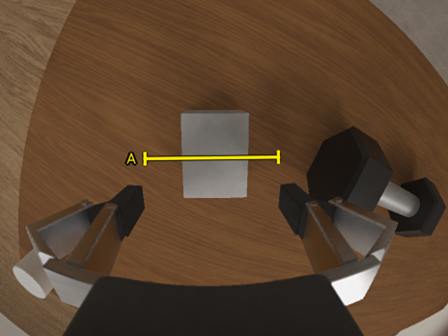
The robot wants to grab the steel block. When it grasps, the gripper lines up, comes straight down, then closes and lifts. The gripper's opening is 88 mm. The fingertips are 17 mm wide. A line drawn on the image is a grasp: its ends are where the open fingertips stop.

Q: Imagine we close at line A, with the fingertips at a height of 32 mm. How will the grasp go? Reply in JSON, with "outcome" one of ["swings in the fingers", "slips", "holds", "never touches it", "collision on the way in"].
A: {"outcome": "holds"}
